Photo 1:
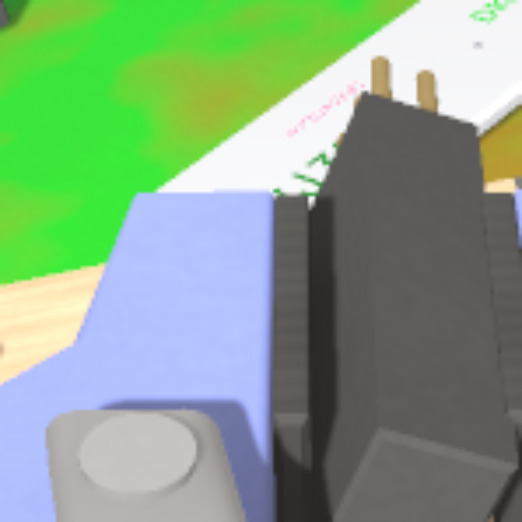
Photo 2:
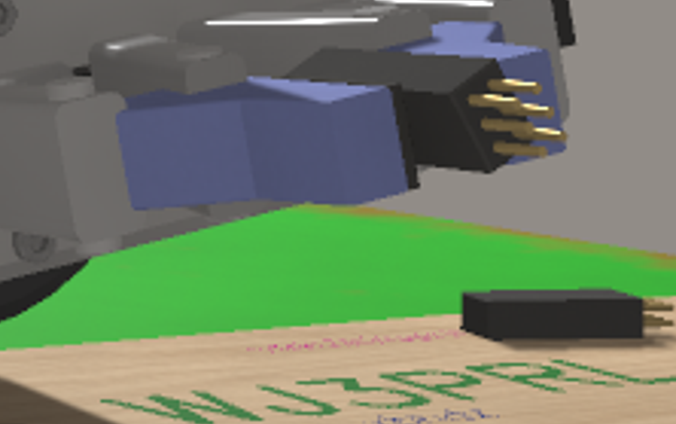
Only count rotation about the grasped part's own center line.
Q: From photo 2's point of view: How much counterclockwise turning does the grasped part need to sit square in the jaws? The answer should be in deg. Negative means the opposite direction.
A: -21
